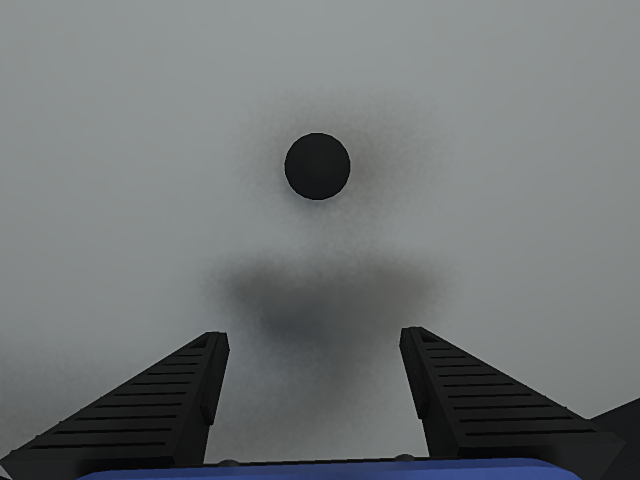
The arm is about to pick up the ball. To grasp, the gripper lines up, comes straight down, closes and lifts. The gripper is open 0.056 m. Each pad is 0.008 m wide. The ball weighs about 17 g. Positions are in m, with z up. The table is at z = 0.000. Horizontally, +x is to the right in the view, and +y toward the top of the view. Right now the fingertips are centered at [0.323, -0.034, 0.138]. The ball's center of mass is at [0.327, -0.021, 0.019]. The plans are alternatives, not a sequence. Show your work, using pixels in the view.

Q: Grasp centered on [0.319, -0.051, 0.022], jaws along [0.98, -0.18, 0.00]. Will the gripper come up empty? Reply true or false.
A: Open fingertips: [259, 209] and [350, 222]
Their height above the table: 0.022 m
Way in: clear.
Between the pads: nothing. They close 0.008 m to the side of it.
Answer: true

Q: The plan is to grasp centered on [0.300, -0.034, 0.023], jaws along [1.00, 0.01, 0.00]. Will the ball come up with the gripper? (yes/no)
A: Open fingertips: [223, 192] and [320, 190]
Their height above the table: 0.023 m
Way in: a finger hits the ball at [321, 193].
Answer: no

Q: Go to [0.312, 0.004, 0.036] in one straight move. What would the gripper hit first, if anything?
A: Path of the gripper's tip: [314, 338] to [288, 131]
Height above the table: 0.138 m to 0.036 m
Nothing is in the way.
Answer: Nothing
